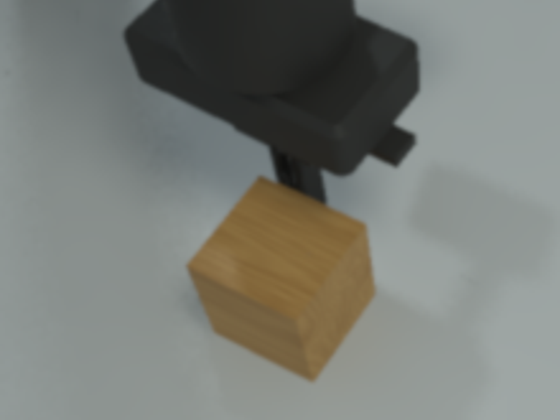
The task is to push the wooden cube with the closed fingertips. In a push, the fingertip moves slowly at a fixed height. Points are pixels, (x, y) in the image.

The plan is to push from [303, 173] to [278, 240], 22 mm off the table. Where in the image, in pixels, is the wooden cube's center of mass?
[287, 280]

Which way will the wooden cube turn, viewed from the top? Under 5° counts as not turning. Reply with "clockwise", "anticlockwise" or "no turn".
anticlockwise
